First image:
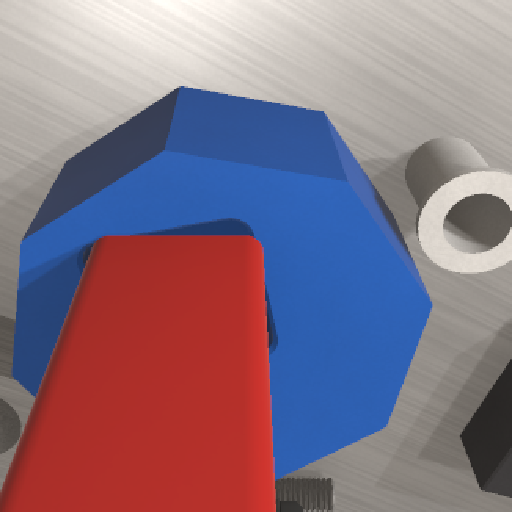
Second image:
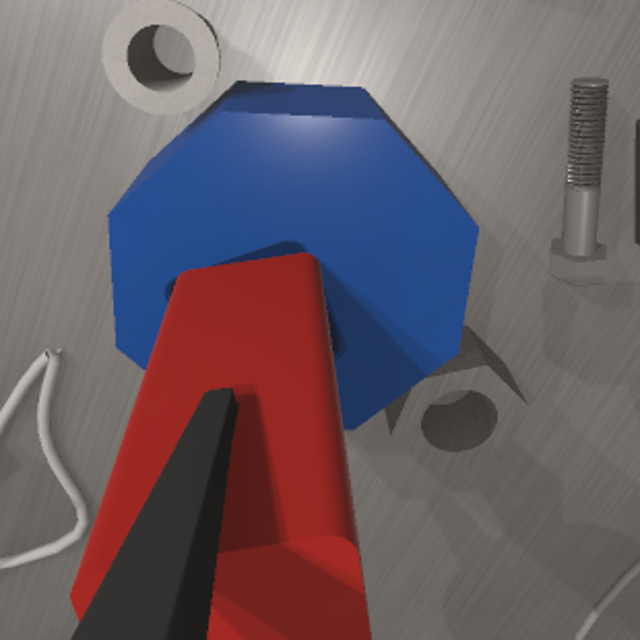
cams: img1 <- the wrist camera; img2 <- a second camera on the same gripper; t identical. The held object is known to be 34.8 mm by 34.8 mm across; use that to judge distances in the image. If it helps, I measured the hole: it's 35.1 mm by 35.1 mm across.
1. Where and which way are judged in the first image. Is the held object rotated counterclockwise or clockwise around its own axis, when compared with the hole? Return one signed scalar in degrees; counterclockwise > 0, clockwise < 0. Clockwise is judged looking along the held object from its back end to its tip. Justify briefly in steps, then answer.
Across its tip, its midline runs from [98, 304] to [262, 304]
Matched to the hole, that would run from [101, 317] to [261, 291]
So it's rolled about 11° clockwise
Final answer: -11

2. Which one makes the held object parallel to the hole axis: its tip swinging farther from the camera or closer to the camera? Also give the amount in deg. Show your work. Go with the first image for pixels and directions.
Tip at [180, 304]
30 mm back along its center line: [164, 421]
If it were straight, that would be at [165, 419]
The difference has a component of 2.1 px farther from the camera
At about 4.38 px/mm, that's 2.1 / 4.38 = 0.5 mm
Its back end leans asin(0.5 / 30) = 1° that way, so its tip points closer to the camera
Final answer: farther, 1°

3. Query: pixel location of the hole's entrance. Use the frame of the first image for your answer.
[180, 303]

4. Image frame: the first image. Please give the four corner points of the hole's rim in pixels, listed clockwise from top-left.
[76, 249], [245, 218], [276, 352], [123, 378]

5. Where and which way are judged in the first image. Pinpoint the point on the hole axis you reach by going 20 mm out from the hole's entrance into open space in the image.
[171, 372]

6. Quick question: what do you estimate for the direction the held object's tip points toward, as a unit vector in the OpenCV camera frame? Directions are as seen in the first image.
[0.00, -0.40, 0.91]

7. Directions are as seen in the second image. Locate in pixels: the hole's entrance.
[257, 321]

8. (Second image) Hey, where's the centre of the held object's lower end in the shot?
[257, 322]

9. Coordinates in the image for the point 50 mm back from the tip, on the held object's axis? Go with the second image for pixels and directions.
[245, 508]

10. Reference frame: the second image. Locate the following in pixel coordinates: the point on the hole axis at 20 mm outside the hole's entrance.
[252, 376]

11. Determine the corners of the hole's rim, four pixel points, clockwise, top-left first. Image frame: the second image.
[163, 285], [300, 239], [346, 354], [218, 395]

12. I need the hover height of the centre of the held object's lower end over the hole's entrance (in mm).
0.5 mm

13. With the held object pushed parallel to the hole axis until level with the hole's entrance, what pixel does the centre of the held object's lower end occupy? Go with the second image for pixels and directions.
[257, 321]

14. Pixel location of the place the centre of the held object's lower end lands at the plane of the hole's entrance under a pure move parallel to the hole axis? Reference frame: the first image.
[180, 303]
